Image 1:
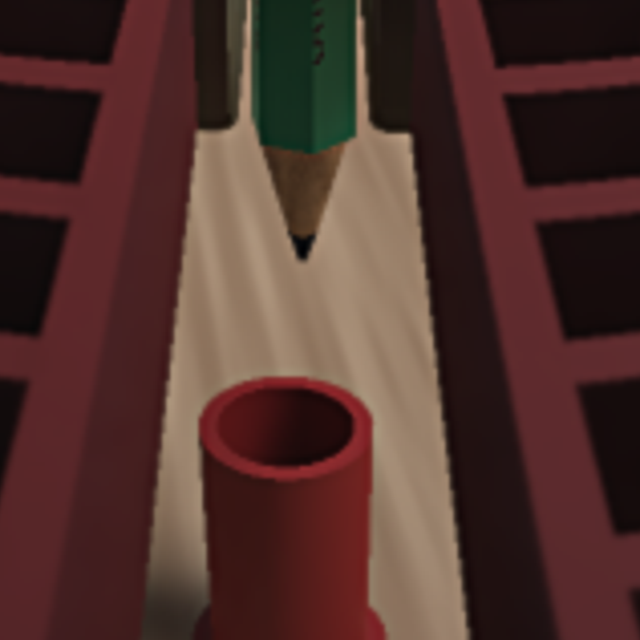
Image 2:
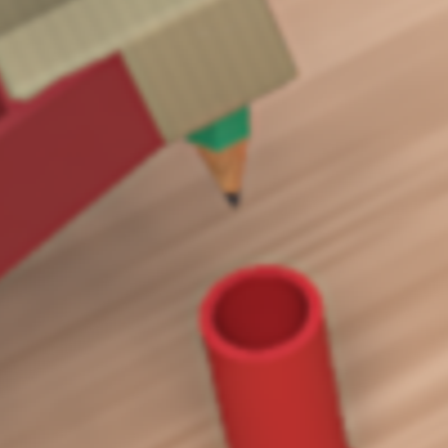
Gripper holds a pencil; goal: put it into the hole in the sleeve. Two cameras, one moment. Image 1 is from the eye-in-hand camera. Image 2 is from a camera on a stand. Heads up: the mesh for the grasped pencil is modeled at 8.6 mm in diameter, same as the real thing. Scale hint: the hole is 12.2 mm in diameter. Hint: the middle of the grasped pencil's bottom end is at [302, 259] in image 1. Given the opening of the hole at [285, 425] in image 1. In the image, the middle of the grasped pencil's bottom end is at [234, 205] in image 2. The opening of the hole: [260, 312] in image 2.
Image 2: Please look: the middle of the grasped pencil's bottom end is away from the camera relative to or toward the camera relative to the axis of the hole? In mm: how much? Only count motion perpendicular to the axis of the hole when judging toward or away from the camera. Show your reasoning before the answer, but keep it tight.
Image 2: lower end at [234, 205], hole at [260, 312]
Image 1: lower end at [302, 259], hole at [285, 425]
Let g be the gap along the axis, d the offset away from image 2's camera, and s the offset to the right in image 2
s ≈ -0.5 mm
In image 2 it looks 12.9 mm out along the axis: 0.65 g + 0.76 d = 12.9
In image 1 it looks 1.5 mm across the axis (right is positive): -0.97 d + 0.23 s = 1.5
Solving: g = 21.8 mm, d = -1.7 mm
Answer: toward, 1.7 mm

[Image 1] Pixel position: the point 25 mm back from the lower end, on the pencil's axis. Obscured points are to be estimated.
[303, 8]

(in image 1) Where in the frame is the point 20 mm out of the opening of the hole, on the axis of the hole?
[284, 269]

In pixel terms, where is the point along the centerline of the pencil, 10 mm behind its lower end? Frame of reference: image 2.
[223, 147]

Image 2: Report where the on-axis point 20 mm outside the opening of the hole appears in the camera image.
[239, 204]

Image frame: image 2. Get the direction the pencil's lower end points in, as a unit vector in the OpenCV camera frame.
[0.10, 0.64, 0.76]

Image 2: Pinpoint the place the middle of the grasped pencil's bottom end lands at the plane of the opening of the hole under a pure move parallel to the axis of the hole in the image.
[258, 323]

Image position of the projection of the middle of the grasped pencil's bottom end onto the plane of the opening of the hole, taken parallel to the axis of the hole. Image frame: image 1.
[303, 431]
